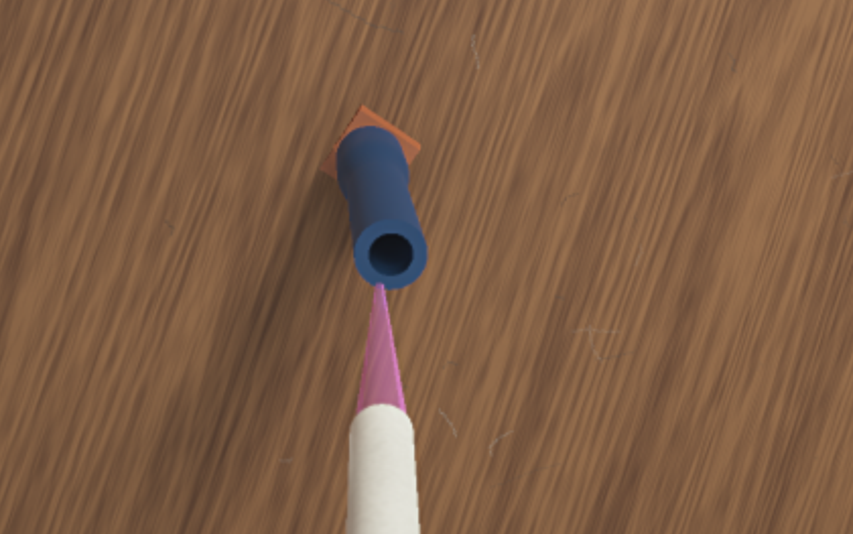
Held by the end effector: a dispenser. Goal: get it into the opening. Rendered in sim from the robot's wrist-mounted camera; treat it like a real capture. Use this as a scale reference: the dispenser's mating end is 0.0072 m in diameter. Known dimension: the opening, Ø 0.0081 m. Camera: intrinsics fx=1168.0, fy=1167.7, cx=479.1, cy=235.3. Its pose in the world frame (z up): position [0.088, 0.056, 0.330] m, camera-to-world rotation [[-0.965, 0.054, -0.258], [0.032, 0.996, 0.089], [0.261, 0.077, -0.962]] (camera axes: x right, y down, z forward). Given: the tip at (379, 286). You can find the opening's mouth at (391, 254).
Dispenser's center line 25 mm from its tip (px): (380, 350)
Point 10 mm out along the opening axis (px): (394, 271)
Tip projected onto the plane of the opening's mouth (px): (376, 269)

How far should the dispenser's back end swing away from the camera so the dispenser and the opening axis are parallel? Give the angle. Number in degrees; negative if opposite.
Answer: -4

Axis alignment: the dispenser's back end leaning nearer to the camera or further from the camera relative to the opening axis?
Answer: Further

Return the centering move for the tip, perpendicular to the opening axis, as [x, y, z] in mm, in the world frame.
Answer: [-2.6, -2.6, 0.8]

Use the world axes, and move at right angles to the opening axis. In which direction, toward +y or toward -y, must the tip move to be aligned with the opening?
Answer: -y

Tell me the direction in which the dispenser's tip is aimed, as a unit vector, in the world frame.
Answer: [-0.18, -0.26, -0.95]

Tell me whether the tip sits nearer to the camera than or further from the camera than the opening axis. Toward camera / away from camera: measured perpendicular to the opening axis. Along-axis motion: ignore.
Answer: Further

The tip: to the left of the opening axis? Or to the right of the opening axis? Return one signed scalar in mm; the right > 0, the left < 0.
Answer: -3.1

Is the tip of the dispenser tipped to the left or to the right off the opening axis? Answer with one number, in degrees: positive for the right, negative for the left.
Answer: +4

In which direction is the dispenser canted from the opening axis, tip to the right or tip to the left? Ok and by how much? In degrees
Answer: 4° right
